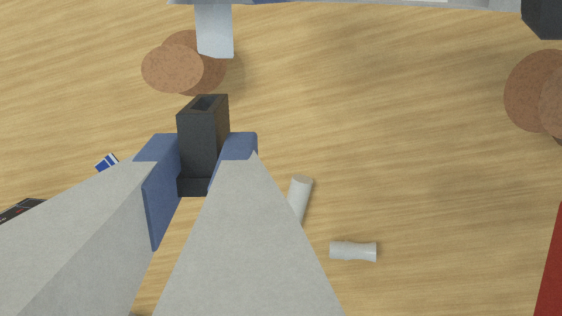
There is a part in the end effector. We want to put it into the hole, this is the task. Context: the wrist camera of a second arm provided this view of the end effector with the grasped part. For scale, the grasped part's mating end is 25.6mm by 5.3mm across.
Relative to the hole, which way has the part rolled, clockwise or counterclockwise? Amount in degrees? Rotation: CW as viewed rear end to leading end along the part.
Counterclockwise, 32°

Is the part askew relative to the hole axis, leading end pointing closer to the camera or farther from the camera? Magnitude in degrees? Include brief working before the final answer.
If it were straight, the part would be seen about 85° from end-on
It's seen about 83° from end-on
Its rear end leans 85 - 83 = 2° closer to the camera, so its leading end points farther from the camera
Answer: Farther, 2°

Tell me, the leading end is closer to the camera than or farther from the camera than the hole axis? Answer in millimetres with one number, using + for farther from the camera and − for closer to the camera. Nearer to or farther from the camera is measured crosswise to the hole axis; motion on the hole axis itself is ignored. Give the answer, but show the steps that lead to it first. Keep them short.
Leading end at (213, 55), hole at (204, 102)
Gap along the axis ≈ 12.3 mm
Pushed straight in, it lands at (215, 87)
Its miss has a component of 14.7 px farther from the camera
Scale that way ≈ 0.49 px/mm
Offset = 14.7 / 0.49 = 30.0 mm
Answer: 30.0
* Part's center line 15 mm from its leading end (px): (210, 13)
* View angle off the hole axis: 79°
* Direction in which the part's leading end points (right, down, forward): [0.00, 0.93, 0.37]
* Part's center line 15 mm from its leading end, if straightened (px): (210, 13)
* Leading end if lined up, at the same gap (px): (201, 63)
